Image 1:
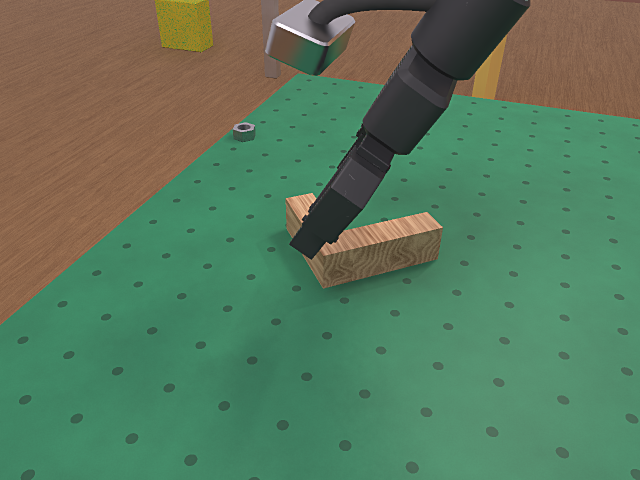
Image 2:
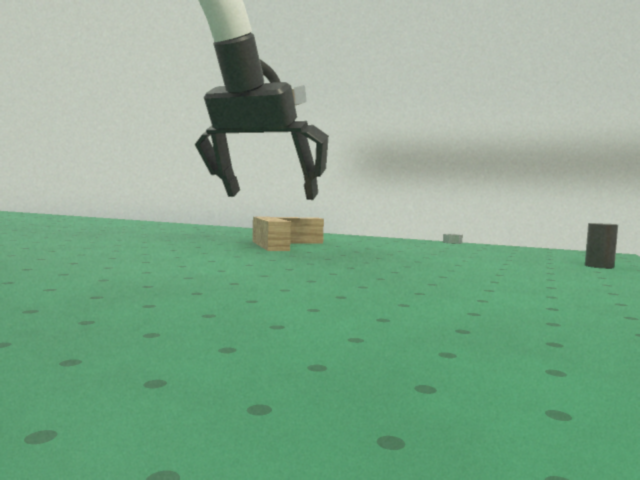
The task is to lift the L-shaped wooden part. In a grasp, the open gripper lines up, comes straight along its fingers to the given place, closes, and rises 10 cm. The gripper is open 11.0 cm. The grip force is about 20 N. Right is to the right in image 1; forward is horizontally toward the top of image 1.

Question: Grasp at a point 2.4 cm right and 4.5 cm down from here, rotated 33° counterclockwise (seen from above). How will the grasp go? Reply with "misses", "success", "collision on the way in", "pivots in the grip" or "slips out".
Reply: success
